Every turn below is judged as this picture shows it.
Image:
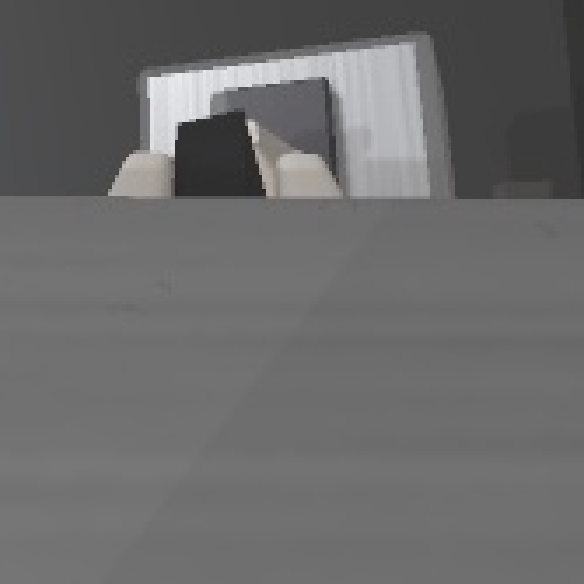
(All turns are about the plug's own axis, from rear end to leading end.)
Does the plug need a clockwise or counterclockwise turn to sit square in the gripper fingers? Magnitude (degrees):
15° clockwise

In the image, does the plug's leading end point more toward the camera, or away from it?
away
